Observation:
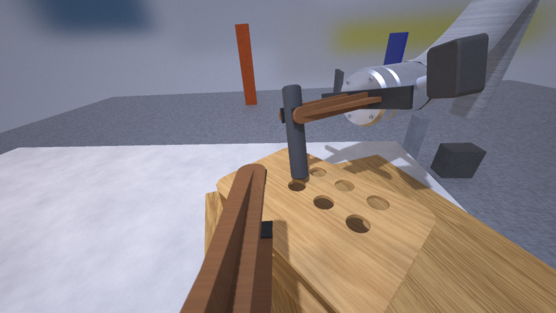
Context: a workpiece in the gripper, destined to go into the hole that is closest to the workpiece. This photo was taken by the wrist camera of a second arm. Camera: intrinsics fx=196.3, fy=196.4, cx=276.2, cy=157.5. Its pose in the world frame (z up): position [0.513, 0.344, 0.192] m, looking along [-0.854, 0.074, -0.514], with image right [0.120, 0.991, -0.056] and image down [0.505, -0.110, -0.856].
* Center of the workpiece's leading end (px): (300, 177)
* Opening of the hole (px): (297, 185)
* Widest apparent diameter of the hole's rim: 18 px
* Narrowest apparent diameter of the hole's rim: 12 px
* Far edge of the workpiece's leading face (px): (300, 175)
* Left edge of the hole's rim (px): (287, 185)
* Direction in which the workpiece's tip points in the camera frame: [0.12, 0.97, 0.19]
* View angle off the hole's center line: 51 degrees
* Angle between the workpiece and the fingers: 84 degrees
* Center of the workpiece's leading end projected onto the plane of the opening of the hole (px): (300, 181)
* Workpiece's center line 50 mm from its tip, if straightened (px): (300, 137)
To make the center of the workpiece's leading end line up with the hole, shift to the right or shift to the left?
Left
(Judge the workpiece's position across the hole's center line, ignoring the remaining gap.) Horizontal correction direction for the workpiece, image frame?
left
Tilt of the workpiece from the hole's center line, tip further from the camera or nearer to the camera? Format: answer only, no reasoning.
Nearer
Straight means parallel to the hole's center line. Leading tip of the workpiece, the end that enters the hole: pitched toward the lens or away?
Toward the lens
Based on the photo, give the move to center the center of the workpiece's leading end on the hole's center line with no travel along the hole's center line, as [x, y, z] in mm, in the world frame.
[7.0, -5.0, 0.0]
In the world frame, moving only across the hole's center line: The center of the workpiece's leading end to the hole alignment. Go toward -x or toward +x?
+x
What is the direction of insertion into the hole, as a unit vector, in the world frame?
[0.00, 0.00, -1.00]
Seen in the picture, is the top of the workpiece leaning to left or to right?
left
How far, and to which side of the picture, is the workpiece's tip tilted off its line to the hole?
5° to the right
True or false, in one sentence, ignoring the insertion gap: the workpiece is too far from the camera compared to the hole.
True, it is too far from the camera.
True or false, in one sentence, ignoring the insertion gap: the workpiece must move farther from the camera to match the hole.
False, it must not move farther from the camera.
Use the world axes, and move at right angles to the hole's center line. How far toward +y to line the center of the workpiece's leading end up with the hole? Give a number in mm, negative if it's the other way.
-5.0
